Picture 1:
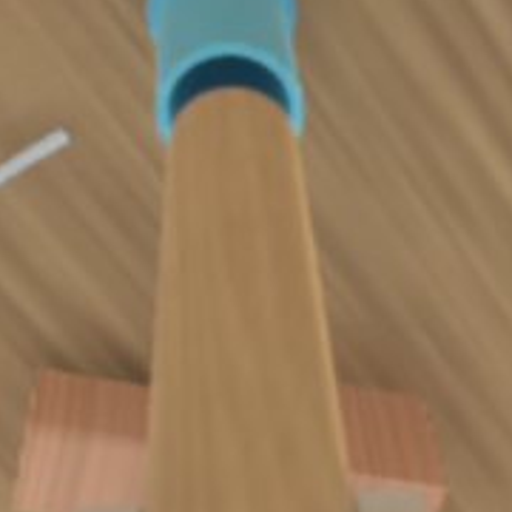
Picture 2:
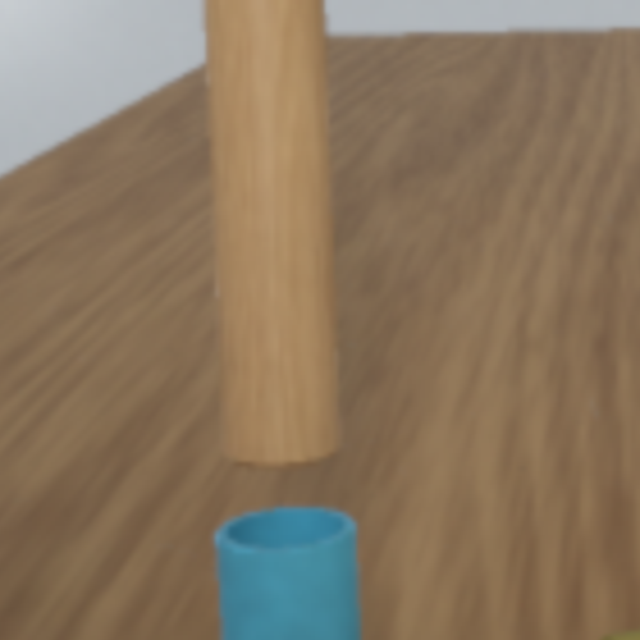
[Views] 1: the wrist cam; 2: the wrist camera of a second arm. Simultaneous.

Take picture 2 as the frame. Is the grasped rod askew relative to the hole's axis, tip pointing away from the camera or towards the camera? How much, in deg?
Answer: Towards, 3°
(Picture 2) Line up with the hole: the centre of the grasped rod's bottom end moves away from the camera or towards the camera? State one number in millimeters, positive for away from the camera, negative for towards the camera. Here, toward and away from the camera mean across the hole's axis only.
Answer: 0.0
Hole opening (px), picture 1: (229, 113)
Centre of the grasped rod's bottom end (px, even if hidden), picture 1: (232, 145)
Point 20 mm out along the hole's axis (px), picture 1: (234, 172)
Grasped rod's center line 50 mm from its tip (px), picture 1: (240, 322)
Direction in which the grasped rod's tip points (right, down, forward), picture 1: [-0.13, -0.48, 0.87]
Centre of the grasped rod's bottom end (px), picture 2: (282, 456)
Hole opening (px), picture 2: (285, 528)
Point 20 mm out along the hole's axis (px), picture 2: (278, 404)
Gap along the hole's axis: 11.5 mm
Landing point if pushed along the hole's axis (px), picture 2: (286, 528)
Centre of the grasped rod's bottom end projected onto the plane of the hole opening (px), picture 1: (230, 112)
